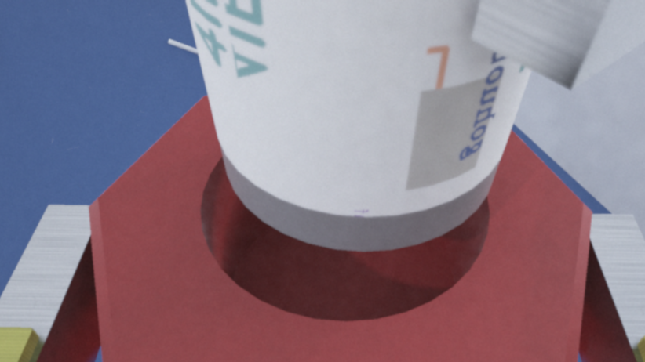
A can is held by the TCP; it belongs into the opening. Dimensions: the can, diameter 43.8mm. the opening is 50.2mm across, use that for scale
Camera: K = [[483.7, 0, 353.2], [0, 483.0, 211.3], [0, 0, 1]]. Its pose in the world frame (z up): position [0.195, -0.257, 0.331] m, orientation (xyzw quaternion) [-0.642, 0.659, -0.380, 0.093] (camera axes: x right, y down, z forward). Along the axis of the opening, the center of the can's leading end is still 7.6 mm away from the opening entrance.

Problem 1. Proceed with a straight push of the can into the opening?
Yes. It's lined up and straight, so push it straight in.

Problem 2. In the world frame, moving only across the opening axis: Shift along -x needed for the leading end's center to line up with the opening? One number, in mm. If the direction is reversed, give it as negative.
2

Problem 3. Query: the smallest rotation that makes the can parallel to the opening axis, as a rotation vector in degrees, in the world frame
[0, 0, 0]

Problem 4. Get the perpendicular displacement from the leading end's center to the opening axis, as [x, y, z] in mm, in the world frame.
[-1.7, 2.4, -0.8]

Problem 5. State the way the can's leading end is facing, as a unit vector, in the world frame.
[-0.05, -0.34, -0.94]

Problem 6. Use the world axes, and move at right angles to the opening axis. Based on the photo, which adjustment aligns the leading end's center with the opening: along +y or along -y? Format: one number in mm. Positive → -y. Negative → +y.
-2
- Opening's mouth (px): [346, 193]
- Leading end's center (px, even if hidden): [360, 153]
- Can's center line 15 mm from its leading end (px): [364, 75]
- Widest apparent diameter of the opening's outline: 288 px
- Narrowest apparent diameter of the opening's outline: 212 px
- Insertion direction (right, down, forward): [-0.03, 0.66, 0.75]
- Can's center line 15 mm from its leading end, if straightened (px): [363, 76]
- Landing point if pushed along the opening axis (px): [358, 185]
